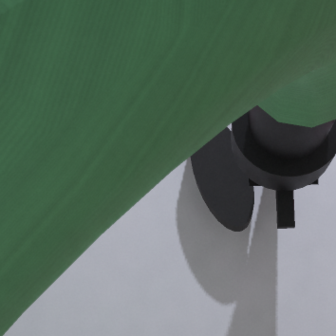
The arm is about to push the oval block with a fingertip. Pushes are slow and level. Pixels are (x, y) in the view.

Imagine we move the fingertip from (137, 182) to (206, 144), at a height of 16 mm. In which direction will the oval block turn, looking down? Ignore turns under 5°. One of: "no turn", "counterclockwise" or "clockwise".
clockwise
